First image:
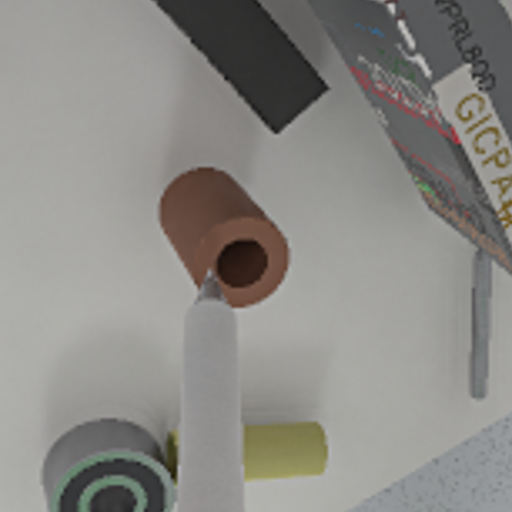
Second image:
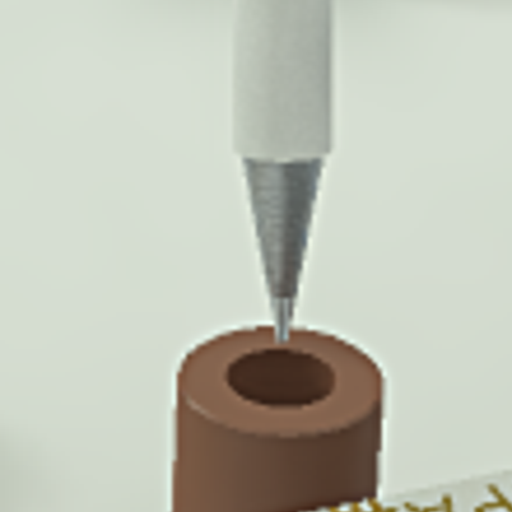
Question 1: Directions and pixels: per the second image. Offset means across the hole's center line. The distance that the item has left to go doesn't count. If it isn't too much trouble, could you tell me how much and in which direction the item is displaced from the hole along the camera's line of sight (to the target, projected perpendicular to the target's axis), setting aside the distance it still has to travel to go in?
7.6 mm away from the camera
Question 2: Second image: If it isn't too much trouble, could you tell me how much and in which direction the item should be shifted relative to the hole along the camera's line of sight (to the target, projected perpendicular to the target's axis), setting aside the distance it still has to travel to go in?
7.6 mm toward the camera
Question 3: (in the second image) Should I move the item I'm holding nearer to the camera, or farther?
I should move it nearer.
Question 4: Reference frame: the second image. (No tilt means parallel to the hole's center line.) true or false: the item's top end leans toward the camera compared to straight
false
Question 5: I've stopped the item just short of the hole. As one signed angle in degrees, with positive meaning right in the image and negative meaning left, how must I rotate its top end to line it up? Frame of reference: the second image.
3°
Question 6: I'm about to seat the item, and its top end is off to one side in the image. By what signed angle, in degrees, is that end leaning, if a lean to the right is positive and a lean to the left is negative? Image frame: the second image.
-3°
